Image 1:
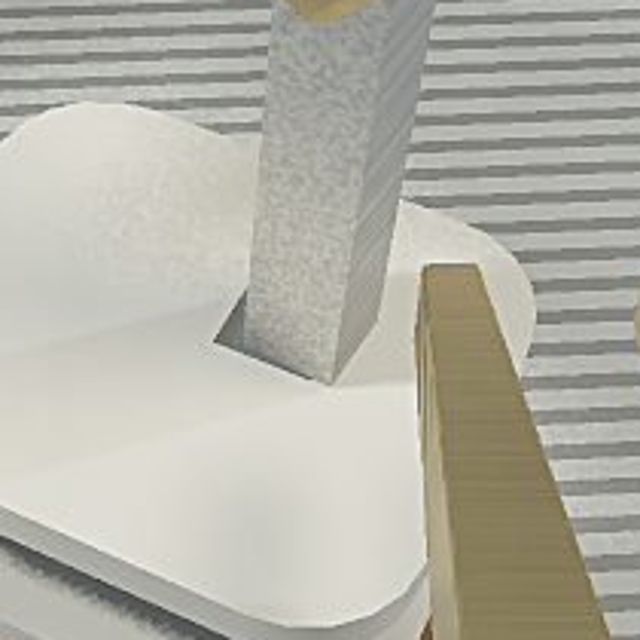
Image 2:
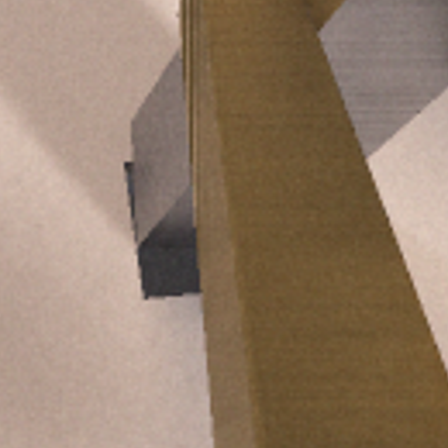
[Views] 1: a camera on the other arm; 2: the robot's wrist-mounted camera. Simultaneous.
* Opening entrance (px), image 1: (283, 324)
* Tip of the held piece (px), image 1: (310, 334)
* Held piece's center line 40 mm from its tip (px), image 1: (348, 54)
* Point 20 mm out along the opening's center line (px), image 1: (297, 197)
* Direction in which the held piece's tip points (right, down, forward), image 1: [0.00, 0.62, 0.78]
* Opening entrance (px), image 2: (202, 223)
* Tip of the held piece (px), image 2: (197, 184)
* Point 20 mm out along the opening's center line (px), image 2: (250, 172)
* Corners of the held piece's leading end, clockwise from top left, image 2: (130, 122), (258, 122), (266, 248), (136, 248)
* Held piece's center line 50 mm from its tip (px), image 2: (337, 22)
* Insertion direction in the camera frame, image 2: [0.00, 0.27, 0.96]
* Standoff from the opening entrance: 0.1 mm
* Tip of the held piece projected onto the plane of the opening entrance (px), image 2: (197, 185)
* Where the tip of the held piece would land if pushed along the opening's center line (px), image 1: (310, 335)
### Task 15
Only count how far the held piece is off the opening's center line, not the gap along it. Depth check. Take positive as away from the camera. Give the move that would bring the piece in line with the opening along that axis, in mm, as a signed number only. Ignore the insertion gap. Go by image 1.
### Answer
+1.0
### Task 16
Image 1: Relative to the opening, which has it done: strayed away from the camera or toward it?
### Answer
toward
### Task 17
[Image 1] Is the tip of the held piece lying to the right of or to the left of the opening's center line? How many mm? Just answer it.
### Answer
Right, 3.1 mm
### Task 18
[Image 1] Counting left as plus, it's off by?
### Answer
-3.1 mm
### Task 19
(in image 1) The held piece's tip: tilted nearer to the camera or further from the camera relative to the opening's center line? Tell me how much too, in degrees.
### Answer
0°
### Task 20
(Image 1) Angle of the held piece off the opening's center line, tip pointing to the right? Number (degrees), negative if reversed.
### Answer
0
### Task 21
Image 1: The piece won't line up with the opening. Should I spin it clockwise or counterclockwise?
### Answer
Spin it 6° counterclockwise.
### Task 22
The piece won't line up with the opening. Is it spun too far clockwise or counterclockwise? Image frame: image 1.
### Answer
It's spun 6° too far clockwise.
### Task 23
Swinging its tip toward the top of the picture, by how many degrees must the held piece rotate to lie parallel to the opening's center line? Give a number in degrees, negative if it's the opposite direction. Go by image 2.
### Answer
0
